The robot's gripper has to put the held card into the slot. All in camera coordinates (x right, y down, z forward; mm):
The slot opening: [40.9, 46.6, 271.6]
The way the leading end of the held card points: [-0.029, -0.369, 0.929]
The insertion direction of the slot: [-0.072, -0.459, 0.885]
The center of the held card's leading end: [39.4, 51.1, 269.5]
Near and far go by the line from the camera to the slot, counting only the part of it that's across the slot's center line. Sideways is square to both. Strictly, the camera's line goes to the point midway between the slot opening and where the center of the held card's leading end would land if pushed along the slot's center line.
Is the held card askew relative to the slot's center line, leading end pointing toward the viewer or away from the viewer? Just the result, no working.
Away
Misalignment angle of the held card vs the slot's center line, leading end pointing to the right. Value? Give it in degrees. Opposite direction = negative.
1
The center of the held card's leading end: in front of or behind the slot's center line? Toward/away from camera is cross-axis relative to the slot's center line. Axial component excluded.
Behind
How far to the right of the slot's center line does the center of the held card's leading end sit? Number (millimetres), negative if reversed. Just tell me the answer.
-3
